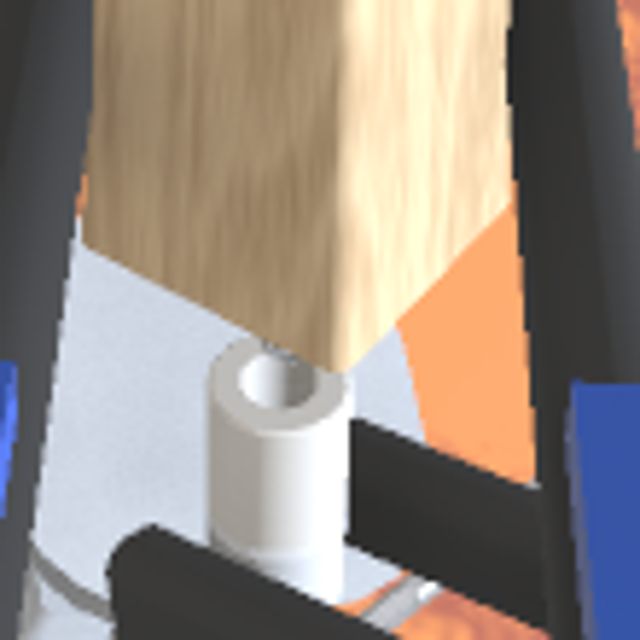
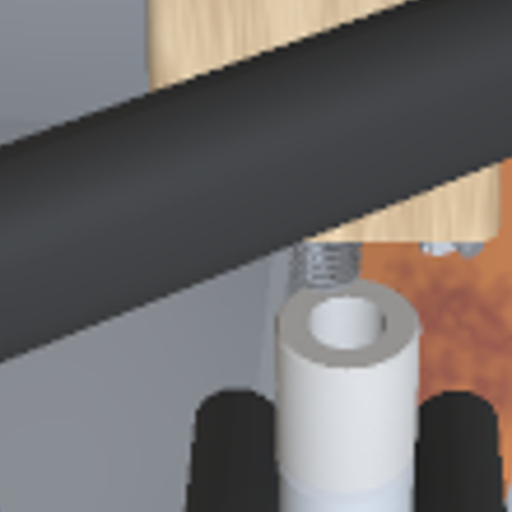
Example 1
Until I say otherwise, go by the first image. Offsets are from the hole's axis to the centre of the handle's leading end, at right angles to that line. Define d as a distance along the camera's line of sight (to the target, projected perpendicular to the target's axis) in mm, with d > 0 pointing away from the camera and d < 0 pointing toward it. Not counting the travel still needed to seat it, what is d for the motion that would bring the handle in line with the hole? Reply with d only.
2.9
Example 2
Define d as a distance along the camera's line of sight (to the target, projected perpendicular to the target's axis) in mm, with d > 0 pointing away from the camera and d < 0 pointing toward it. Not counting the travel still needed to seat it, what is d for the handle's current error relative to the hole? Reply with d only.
-2.9
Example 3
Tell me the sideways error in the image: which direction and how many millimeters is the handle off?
Right, 1.1 mm
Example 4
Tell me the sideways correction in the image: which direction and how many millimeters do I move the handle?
Left, 1.1 mm
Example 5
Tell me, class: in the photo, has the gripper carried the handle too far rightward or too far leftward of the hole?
It has carried it too far rightward.
